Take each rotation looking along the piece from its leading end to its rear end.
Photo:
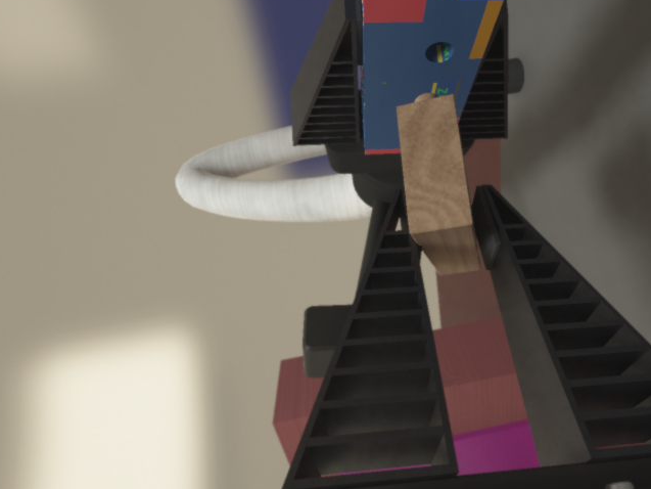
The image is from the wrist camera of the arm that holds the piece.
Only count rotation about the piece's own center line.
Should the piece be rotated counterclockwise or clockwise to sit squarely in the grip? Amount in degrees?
counterclockwise, 17 degrees
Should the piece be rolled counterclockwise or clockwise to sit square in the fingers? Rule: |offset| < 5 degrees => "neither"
counterclockwise
